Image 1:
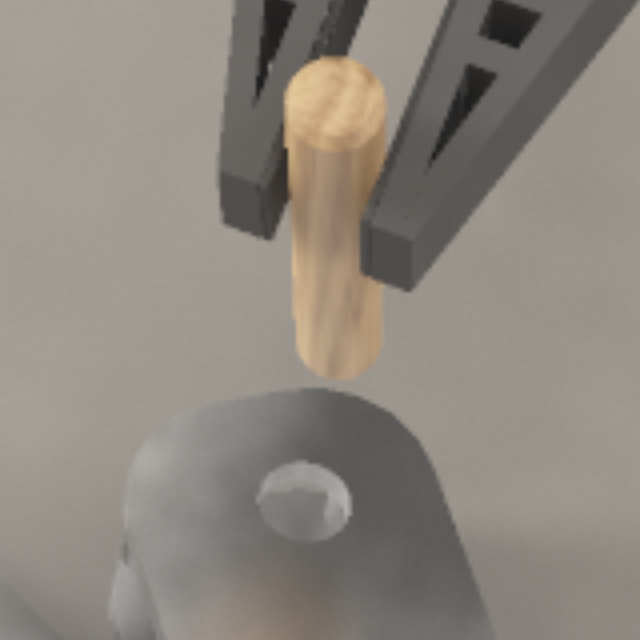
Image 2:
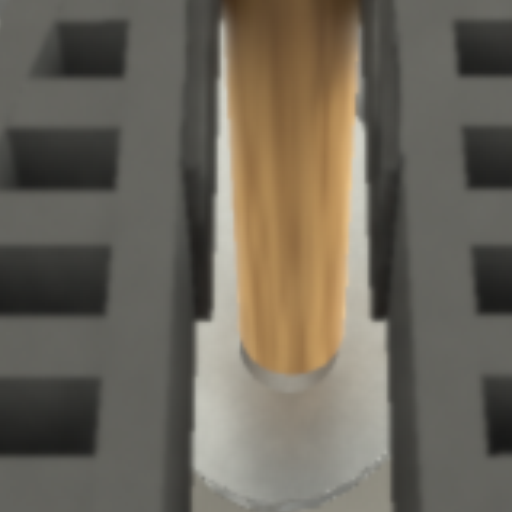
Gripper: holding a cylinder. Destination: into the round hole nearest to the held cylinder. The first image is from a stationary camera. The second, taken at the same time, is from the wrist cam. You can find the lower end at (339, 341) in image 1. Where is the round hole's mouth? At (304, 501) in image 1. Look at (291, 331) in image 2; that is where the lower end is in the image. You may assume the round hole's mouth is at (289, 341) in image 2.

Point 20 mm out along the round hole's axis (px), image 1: (323, 408)
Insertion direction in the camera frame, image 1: [0.01, 0.62, 0.78]
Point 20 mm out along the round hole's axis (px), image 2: (288, 311)
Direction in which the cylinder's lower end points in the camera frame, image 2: [0.00, 0.61, 0.79]
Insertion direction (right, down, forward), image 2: [0.00, 0.33, 0.94]
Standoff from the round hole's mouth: 28.8 mm
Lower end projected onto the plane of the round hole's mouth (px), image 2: (291, 372)
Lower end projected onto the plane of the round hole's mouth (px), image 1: (311, 479)
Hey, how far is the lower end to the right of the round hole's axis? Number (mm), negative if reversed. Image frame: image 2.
0.3
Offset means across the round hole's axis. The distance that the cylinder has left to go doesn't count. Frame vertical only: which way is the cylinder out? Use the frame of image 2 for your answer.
Toward the bottom
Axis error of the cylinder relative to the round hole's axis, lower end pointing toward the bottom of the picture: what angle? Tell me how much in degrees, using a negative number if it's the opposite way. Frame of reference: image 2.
18
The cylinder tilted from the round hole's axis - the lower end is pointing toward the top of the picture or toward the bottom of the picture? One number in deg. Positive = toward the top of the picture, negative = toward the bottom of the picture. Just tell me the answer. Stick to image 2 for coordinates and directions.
-18
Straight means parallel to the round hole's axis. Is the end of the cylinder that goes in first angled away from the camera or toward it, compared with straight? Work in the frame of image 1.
away
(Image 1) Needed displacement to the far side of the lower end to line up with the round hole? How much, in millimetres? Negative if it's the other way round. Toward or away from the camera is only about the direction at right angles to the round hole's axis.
-3.2
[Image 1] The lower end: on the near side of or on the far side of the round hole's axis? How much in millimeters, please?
Far side, 3.2 mm
